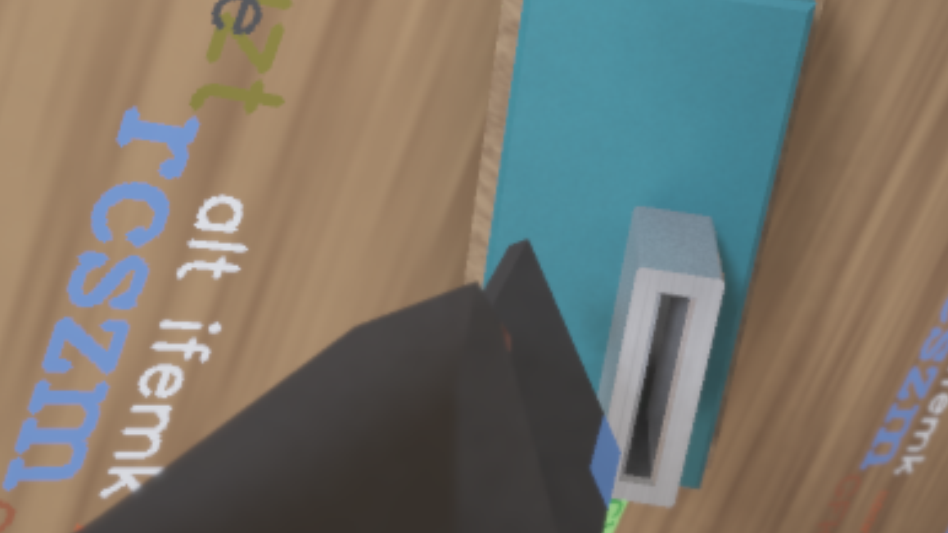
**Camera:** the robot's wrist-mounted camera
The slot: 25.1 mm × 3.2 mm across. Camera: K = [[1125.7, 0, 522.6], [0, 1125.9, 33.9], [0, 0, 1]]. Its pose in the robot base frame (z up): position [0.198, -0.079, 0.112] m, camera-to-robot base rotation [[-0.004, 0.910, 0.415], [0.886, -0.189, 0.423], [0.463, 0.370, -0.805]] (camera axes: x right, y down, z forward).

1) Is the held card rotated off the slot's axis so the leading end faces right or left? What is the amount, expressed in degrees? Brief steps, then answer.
Leading end at (566, 348)
10 mm back along its center line: (547, 399)
If it were straight, that would be at (562, 414)
The difference has a component of 14.4 px left
At about 10.92 px/mm, that's 14.4 / 10.92 = 1.3 mm
Its back end leans asin(1.3 / 10) = 7° that way, so its leading end points right
So: right, 7 deg
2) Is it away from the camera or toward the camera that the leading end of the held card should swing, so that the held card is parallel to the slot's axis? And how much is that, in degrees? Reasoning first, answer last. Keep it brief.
If it were straight, the held card would be seen about 36° from end-on
It's seen about 28° from end-on
Its back end leans 36 - 28 = 8° toward the camera, so its leading end points away from the camera
So: toward, 8 deg
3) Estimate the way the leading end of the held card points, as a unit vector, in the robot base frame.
[0.22, 0.62, -0.75]
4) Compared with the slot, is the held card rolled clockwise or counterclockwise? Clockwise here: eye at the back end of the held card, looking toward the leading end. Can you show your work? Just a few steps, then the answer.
Across its leading end, its midline runs from (556, 351) to (575, 345)
Matched to the slot, that would run from (555, 346) to (576, 351)
So it's rolled about 32° counterclockwise
So: counterclockwise
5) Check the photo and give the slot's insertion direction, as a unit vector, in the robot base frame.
[0.08, 0.52, -0.85]
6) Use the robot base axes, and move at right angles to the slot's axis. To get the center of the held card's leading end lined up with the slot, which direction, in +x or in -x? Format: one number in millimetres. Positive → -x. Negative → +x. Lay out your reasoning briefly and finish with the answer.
Move right ≈ 9.5 mm, along [-0.05, 0.85, 0.52]
Move away from the camera ≈ 14.2 mm, along [1.00, 0.00, 0.09]
x: 9.5 × -0.05 + 14.2 × 1.0 = 13.7 mm
So: -13.7
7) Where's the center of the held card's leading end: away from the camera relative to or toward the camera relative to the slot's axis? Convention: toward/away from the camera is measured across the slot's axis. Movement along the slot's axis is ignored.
toward
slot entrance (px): (656, 392)
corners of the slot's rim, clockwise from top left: (661, 296), (690, 301), (651, 482), (624, 477)
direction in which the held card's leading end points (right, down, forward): [0.20, -0.19, 0.96]
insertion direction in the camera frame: [0.07, -0.34, 0.94]
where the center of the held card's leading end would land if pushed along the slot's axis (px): (569, 283)
